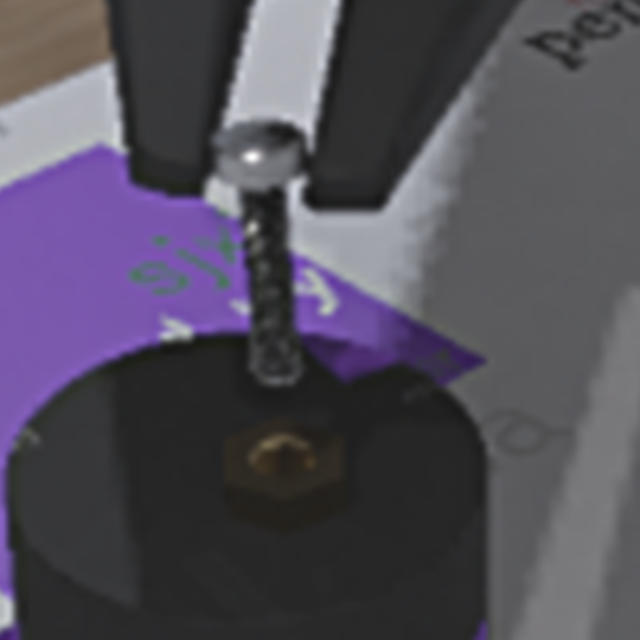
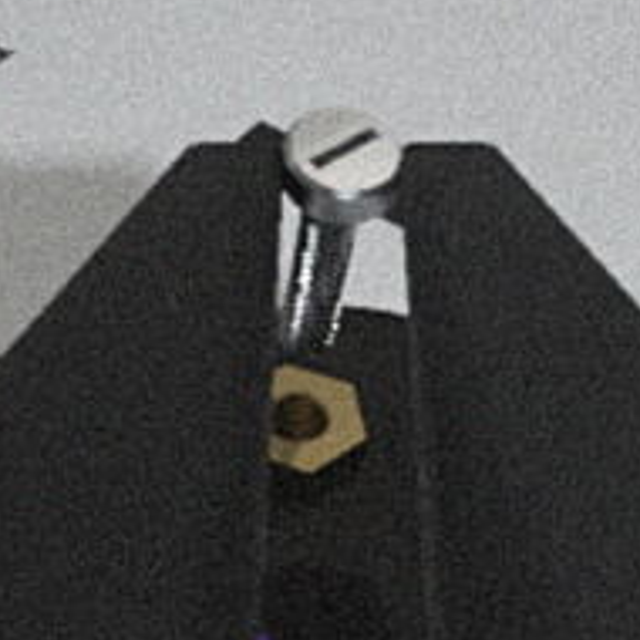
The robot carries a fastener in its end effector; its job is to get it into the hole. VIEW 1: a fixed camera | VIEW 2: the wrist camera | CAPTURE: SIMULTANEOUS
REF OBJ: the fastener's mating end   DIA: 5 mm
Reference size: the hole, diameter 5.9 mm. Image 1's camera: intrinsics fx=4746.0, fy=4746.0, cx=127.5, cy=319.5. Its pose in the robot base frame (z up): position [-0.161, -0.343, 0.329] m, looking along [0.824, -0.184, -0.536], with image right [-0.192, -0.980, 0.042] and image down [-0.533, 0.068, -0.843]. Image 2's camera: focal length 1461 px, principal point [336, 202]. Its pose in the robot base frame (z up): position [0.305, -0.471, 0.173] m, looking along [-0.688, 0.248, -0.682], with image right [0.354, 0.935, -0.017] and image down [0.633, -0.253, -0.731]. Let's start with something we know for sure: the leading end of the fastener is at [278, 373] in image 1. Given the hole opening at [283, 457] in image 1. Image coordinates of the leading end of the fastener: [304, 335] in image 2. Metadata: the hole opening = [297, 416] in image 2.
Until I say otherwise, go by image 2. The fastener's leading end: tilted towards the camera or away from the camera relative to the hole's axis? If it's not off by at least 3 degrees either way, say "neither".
away

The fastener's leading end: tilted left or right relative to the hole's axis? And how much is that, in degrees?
left, 5 degrees

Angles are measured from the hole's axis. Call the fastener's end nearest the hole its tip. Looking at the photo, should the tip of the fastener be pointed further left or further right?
It should be pointed further right.

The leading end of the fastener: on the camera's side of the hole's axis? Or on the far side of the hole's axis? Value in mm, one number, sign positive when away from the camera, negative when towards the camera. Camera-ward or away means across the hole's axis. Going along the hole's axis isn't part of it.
+0.2
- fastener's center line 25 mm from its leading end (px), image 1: [258, 140]
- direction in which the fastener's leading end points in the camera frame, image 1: [0.09, 0.91, 0.41]
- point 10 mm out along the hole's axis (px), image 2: [302, 341]
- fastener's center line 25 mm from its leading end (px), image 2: [344, 152]
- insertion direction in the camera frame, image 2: [-0.06, 0.77, 0.63]
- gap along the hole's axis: 10.6 mm
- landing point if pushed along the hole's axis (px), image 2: [299, 415]
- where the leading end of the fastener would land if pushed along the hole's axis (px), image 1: [281, 458]
